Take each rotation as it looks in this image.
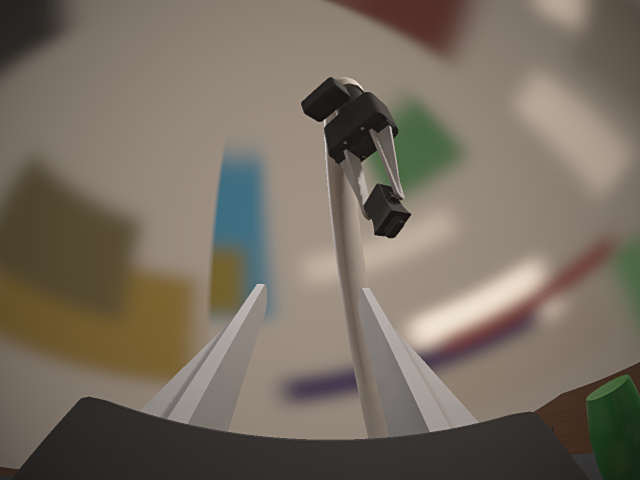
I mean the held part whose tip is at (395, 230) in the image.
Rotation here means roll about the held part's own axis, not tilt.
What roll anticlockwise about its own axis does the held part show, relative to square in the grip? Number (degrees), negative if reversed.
21
